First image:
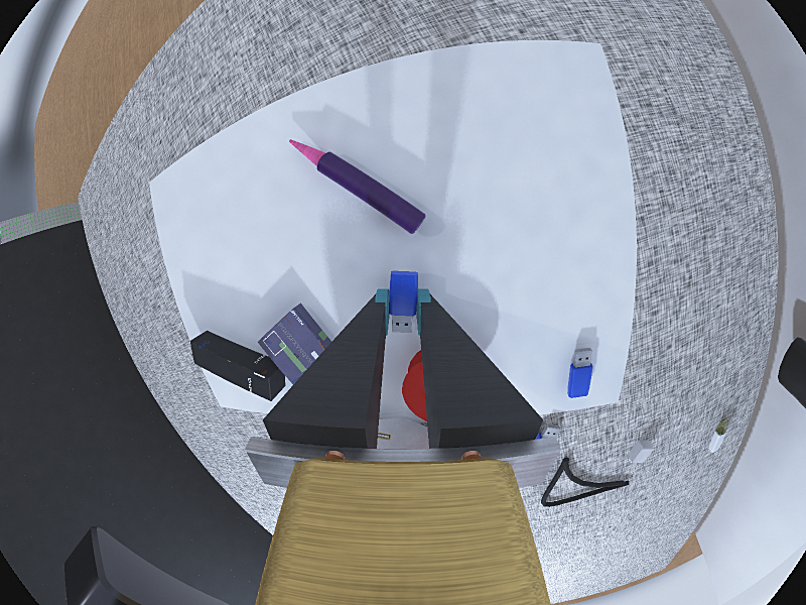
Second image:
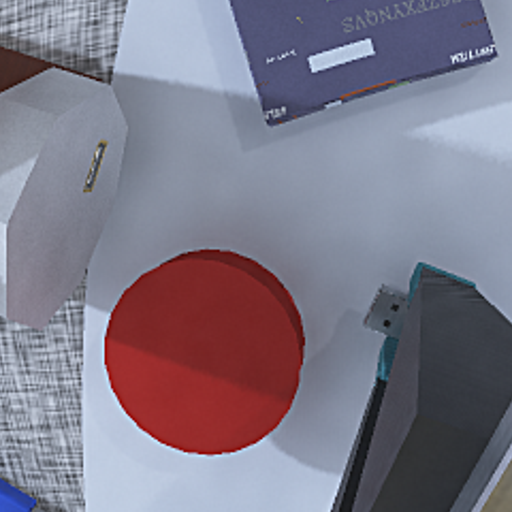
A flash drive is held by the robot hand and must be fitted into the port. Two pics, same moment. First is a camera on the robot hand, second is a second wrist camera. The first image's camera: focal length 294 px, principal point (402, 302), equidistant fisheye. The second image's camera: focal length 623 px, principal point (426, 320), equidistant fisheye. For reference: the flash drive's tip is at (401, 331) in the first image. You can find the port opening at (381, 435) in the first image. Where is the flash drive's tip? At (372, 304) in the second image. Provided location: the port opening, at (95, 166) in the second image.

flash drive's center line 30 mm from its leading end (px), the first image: (403, 284)
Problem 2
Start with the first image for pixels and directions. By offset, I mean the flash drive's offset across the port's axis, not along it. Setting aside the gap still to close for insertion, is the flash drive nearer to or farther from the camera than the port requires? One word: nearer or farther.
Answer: farther
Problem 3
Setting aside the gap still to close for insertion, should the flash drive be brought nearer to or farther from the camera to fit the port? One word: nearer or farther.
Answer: nearer
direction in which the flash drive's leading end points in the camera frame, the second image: [-0.90, -0.37, -0.22]
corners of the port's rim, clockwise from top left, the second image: (99, 143), (106, 143), (91, 188), (84, 189)
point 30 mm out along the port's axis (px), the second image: (198, 203)
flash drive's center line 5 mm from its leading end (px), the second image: (388, 311)
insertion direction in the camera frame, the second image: [-0.92, -0.33, -0.21]
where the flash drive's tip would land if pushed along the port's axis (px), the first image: (400, 427)
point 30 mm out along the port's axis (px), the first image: (380, 405)
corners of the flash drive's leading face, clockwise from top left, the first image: (391, 329), (411, 329), (411, 333), (391, 332)
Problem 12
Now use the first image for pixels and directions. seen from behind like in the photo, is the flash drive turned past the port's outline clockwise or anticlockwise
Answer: anticlockwise
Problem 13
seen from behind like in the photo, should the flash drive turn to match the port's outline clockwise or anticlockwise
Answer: clockwise
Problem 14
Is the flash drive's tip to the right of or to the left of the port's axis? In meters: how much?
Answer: right, 0.014 m
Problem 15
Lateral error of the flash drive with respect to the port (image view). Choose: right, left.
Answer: Right
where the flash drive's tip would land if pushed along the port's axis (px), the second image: (99, 205)
